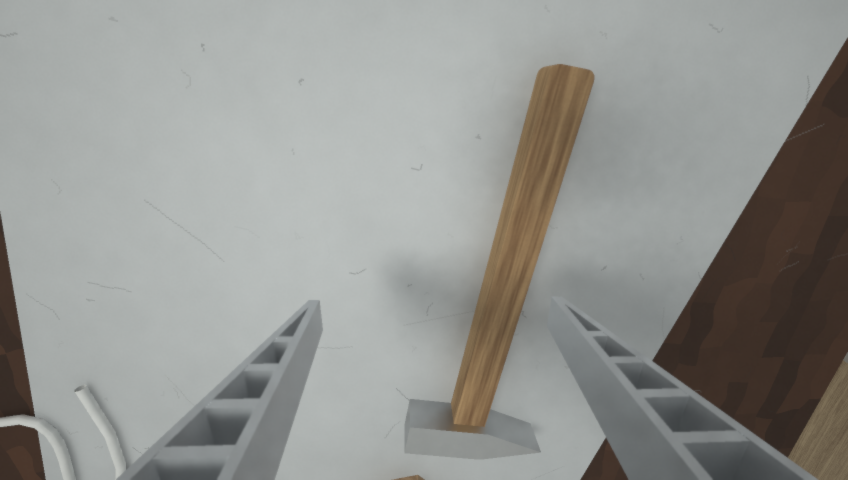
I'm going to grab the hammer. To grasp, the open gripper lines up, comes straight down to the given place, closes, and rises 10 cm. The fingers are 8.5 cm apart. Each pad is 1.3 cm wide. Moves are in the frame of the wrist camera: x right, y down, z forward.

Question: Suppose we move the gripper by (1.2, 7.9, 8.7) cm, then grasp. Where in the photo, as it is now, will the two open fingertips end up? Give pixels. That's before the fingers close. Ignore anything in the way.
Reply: (381, 415) and (519, 411)

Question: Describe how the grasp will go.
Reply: It's held firmly, and lifts cleanly.

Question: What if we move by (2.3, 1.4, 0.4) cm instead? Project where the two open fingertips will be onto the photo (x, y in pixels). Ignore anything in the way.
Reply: (383, 351) and (604, 347)

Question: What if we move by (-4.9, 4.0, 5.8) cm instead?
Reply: (260, 368) and (421, 365)

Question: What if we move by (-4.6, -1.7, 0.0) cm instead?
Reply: (194, 269) and (425, 267)

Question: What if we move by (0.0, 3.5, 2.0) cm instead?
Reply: (334, 387) and (533, 383)
